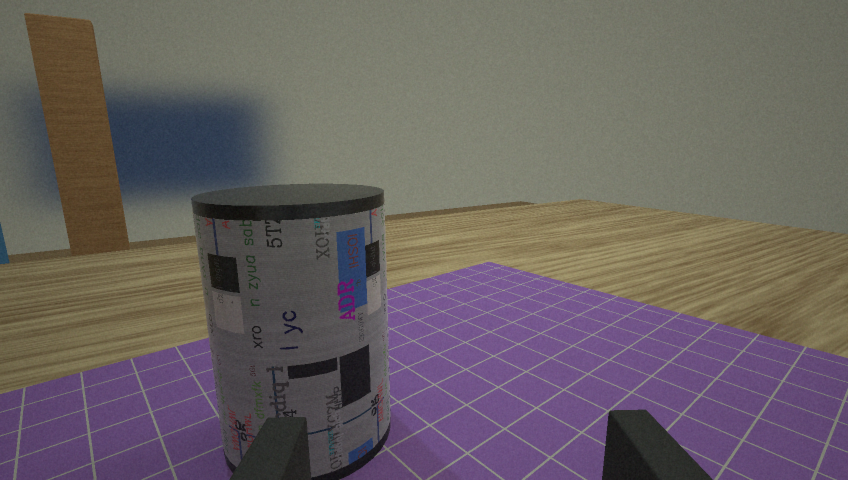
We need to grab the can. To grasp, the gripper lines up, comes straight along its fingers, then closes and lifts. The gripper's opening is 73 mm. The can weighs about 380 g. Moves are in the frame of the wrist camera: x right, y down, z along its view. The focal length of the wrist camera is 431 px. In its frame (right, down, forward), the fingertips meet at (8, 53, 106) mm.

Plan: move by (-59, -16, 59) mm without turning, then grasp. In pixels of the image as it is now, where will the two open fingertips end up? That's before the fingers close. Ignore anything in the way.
(195, 335) and (387, 332)

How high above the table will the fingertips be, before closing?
58 mm

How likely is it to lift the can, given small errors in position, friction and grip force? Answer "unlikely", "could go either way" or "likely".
unlikely
